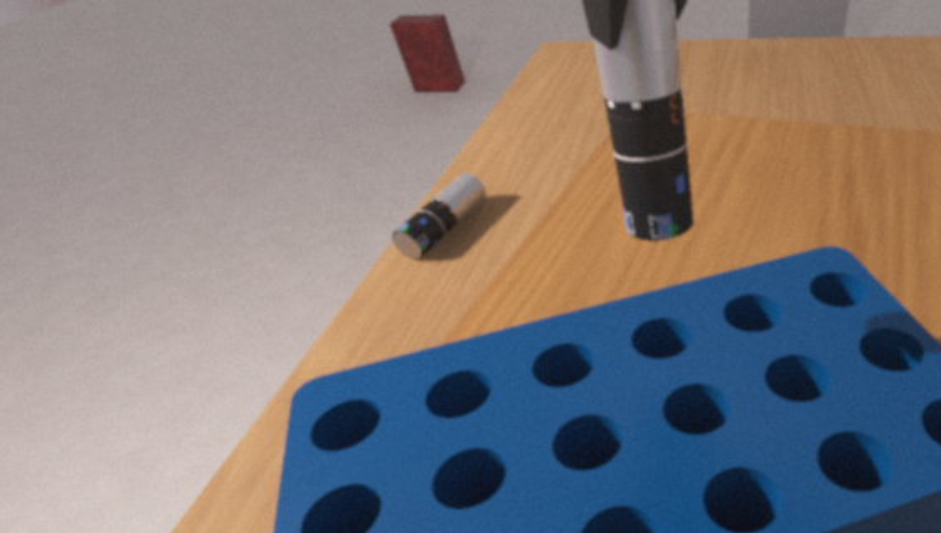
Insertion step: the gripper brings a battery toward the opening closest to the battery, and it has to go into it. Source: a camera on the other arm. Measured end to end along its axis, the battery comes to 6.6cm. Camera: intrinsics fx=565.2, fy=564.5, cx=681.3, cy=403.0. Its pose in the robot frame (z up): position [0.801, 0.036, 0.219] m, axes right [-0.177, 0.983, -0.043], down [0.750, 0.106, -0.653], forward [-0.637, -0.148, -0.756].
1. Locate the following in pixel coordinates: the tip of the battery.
(660, 226)
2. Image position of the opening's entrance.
(661, 337)
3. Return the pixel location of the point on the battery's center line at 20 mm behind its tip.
(650, 149)
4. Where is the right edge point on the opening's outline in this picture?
(690, 335)
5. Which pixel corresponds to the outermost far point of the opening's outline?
(659, 318)
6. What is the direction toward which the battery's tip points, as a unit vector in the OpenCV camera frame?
[0.10, 0.73, 0.67]
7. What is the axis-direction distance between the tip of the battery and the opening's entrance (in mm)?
42.3
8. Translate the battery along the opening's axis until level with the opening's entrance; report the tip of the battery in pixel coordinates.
(669, 340)
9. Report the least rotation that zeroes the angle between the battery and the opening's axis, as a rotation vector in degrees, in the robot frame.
[-4, 6, 0]
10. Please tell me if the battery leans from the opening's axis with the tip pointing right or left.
right
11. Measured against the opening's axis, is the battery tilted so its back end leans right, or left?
left
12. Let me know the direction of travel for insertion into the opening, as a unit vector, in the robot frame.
[0.00, 0.00, -1.00]
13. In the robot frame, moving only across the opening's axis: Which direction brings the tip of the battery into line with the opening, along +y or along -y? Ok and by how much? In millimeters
3.2 mm -y
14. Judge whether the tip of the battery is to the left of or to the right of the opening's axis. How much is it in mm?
2.8 mm right
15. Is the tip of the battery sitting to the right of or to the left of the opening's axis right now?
right
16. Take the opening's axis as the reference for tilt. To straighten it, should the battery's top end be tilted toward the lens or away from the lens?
Toward the lens, 6.7 degrees.
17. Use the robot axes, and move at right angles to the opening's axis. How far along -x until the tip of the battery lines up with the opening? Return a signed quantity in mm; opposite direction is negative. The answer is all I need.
1.1
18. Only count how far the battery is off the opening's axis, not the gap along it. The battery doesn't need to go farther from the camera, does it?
Yes, it does.
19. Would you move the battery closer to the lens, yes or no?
No
